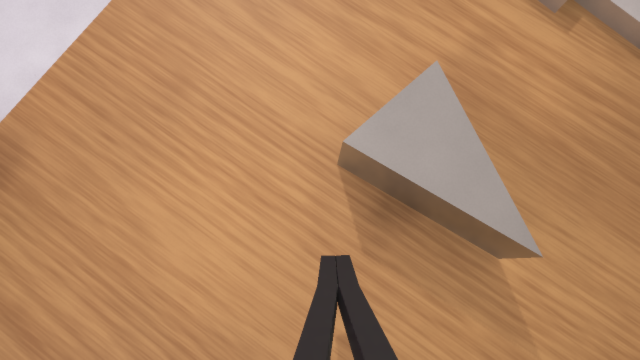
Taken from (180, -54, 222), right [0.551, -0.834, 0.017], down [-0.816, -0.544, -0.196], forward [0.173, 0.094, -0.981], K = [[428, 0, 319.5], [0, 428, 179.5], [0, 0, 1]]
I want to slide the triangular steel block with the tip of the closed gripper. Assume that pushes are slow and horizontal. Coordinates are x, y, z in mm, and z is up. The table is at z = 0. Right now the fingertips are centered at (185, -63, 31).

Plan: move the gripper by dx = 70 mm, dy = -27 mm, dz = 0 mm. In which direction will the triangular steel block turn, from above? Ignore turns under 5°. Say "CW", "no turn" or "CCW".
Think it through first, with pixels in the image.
The push goes from (335, 264) to (465, 168).
In the image, it goes mostly right.
The center of mass is at (426, 161). Projected to the push's height, it's at (431, 157).
The push's line passes below the center of mass.
Pushing right, below the center of mass, turns it counterclockwise.
Answer: CCW

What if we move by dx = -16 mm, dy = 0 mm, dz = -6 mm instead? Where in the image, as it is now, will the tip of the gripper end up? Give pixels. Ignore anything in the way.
(314, 296)

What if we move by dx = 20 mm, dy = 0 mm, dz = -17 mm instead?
(355, 230)

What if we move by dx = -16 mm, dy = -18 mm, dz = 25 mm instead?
(356, 327)

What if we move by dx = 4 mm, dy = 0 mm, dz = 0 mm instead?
(339, 257)

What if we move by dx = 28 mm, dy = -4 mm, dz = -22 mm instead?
(370, 220)

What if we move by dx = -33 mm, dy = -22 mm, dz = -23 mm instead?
(333, 349)
